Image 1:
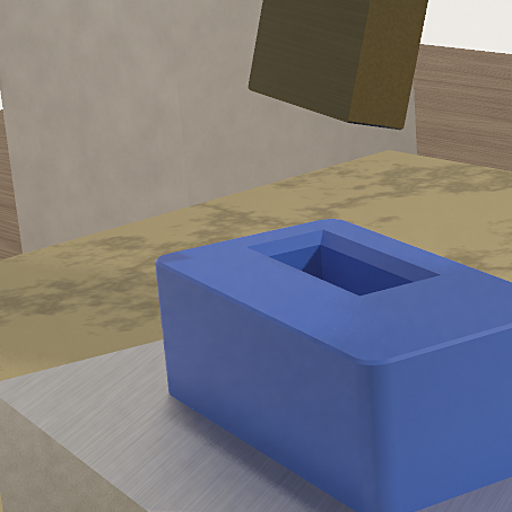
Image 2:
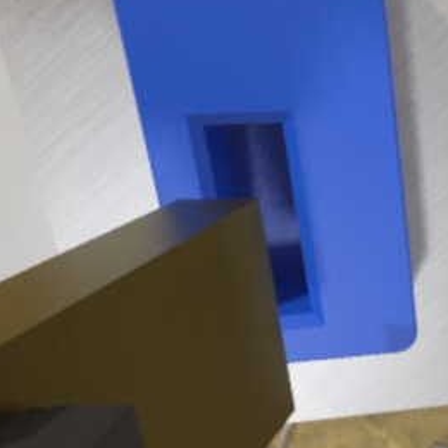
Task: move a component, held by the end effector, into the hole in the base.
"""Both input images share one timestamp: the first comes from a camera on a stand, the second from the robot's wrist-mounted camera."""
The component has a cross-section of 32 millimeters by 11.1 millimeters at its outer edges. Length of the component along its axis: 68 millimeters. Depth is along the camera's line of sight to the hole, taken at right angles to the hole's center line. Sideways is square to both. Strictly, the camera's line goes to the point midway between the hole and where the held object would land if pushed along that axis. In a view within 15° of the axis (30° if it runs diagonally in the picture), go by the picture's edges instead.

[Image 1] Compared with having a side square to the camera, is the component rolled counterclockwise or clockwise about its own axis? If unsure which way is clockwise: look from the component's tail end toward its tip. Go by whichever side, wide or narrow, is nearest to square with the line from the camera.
counterclockwise
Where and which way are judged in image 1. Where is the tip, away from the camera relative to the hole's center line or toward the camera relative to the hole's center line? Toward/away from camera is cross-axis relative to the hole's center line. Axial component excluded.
away
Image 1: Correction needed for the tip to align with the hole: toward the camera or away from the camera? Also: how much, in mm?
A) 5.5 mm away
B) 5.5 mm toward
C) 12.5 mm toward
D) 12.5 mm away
B
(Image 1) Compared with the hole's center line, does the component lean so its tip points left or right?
left
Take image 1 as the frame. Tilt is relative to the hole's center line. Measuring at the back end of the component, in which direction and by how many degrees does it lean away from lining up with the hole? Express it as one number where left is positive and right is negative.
-14°
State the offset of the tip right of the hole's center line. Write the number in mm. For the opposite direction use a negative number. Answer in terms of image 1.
-1.3
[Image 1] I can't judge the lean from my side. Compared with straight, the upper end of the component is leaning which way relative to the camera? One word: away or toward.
away
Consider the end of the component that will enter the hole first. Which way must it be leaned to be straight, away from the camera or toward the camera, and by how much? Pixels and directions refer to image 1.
Away from the camera, 7°
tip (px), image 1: (322, 109)
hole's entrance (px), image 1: (340, 260)
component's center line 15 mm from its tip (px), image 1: (338, 21)
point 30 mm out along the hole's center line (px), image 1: (329, 87)
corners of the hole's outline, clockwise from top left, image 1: (261, 247), (319, 233), (424, 274), (363, 290)
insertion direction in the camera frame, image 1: [0.03, 0.94, 0.34]
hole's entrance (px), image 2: (259, 227)
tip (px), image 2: (240, 309)
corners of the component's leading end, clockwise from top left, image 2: (178, 198), (259, 197), (296, 408), (224, 409)
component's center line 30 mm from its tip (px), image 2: (141, 392)
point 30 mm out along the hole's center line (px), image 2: (243, 283)
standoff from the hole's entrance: 25.2 mm
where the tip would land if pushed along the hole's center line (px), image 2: (254, 259)
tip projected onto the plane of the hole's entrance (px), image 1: (332, 251)
